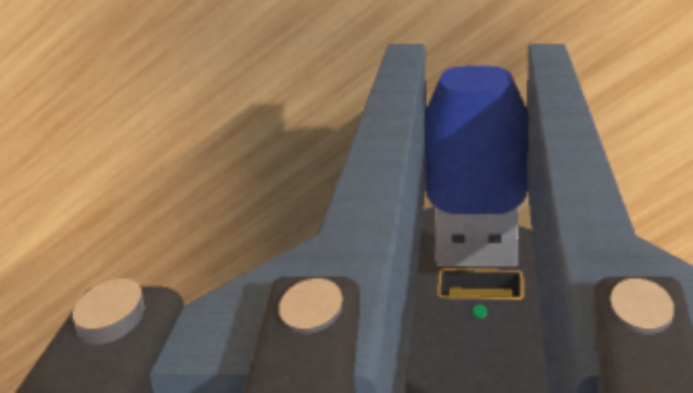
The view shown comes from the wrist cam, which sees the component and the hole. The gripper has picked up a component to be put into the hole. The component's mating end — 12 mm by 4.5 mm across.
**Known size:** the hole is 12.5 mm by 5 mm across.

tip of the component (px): [476, 255]
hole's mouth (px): [480, 283]
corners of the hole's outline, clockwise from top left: [442, 270], [520, 272], [521, 298], [439, 296]
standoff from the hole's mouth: 0.62 cm
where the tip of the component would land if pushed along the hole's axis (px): [476, 287]
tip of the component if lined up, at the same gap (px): [480, 252]
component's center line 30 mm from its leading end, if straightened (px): [476, 84]

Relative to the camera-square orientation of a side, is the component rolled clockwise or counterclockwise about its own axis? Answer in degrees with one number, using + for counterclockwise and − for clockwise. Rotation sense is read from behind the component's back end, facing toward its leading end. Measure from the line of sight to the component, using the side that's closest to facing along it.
0

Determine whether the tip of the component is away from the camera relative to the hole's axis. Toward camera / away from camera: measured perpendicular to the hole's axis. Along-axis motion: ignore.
no

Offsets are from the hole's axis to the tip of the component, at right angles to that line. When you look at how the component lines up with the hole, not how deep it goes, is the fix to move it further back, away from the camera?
Yes

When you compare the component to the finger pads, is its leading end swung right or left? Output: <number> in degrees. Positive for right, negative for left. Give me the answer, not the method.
0

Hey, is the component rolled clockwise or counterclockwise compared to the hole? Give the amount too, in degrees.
counterclockwise, 2°
